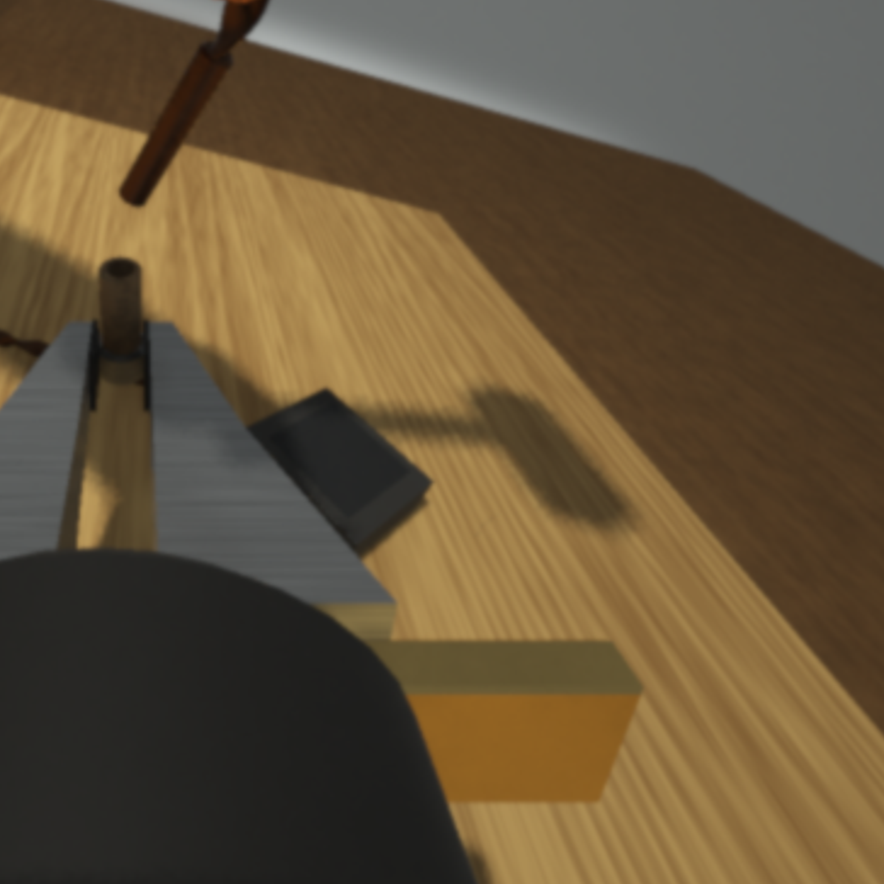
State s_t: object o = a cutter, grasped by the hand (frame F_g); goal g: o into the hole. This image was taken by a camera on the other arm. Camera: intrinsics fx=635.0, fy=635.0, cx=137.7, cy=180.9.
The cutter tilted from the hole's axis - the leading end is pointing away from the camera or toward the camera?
away

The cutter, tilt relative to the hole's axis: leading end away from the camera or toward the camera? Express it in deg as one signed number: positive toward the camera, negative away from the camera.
-16.0

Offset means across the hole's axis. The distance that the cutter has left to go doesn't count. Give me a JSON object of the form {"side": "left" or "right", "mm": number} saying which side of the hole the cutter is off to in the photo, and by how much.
{"side": "right", "mm": 3}

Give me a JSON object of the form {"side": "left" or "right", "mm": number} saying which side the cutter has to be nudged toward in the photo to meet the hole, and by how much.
{"side": "left", "mm": 3}

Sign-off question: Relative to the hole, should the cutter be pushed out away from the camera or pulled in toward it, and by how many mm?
Out away from the camera, 6 mm

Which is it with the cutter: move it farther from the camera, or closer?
Move it farther from the camera, 6 mm.

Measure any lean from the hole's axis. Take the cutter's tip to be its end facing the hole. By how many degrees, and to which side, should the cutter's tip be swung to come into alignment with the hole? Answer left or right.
22.4 degrees, right

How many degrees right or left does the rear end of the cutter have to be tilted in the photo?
22.4° left.
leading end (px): (131, 197)
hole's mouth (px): (120, 268)
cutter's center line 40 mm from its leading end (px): (227, 36)
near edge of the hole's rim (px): (120, 277)
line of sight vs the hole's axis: 53.0 degrees
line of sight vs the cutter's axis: 48.0 degrees
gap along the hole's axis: 22 mm
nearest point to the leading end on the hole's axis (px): (118, 182)
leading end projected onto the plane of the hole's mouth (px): (132, 285)
